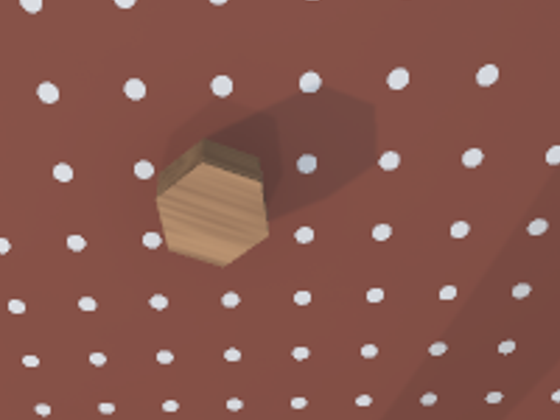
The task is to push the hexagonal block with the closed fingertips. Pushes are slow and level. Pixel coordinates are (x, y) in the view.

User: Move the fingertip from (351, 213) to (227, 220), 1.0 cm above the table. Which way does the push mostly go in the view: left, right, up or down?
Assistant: left

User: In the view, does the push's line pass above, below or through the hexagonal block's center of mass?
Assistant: Below it

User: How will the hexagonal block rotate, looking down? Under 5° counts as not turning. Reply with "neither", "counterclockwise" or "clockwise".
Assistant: clockwise
